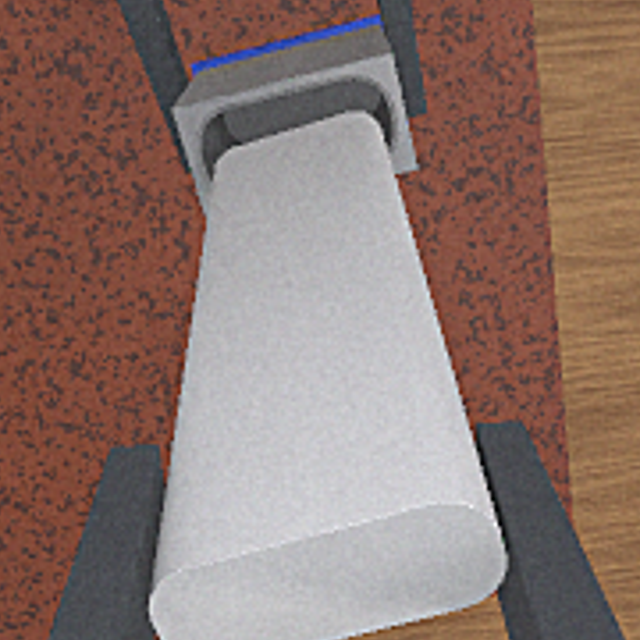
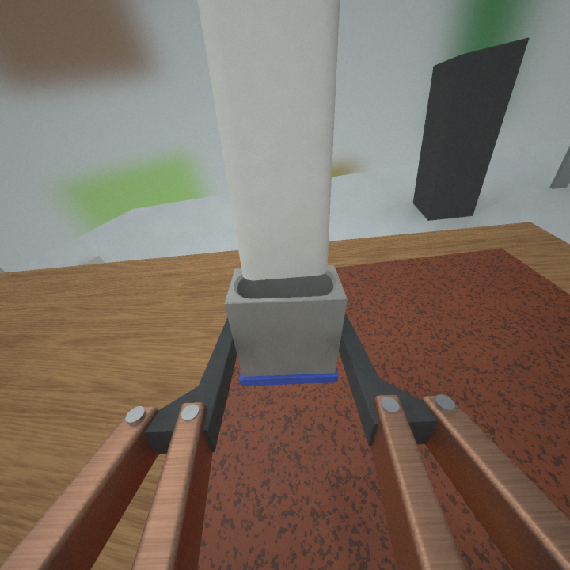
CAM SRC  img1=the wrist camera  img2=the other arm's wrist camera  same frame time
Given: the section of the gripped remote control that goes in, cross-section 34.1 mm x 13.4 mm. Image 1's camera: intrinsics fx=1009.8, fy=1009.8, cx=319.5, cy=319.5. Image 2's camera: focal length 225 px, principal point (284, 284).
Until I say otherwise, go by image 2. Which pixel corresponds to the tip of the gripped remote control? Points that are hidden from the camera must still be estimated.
(284, 270)
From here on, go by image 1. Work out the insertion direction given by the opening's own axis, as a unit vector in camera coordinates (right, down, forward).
[0.00, -0.39, 0.92]
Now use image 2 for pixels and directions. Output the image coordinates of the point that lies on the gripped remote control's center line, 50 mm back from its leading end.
(276, 119)
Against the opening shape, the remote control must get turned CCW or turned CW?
CW
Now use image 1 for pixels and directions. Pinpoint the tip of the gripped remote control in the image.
(300, 161)
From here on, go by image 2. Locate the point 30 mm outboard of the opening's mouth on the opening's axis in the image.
(282, 206)
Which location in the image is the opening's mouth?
(285, 281)
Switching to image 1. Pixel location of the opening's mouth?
(296, 140)
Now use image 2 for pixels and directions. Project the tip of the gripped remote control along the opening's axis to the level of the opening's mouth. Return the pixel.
(285, 276)
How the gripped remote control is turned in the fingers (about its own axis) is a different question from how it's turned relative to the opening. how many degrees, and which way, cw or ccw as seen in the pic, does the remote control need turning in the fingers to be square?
14° cw
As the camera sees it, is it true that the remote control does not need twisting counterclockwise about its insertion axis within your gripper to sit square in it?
Yes
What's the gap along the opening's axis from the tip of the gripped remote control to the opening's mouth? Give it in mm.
3.1 mm
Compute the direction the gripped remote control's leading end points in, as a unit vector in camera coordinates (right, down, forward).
[0.05, 0.87, 0.50]
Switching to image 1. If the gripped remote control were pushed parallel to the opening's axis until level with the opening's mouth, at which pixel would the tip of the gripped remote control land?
(300, 157)
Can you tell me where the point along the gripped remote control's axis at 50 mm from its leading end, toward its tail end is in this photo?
(307, 271)
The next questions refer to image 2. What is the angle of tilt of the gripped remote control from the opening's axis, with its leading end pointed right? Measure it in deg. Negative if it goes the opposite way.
1
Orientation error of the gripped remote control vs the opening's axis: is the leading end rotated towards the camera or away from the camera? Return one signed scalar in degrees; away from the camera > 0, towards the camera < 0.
-6
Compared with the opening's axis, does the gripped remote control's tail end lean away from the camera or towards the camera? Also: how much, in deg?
Away, 6°
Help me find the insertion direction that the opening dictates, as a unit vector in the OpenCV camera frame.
[0.03, 0.81, 0.59]
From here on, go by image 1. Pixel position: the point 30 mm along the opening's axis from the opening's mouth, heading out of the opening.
(291, 179)
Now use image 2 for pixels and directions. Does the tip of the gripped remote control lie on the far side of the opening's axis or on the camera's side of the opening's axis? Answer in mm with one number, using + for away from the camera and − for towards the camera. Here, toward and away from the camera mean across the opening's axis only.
3.6
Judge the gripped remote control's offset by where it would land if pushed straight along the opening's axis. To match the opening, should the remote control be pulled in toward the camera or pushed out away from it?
Pulled in
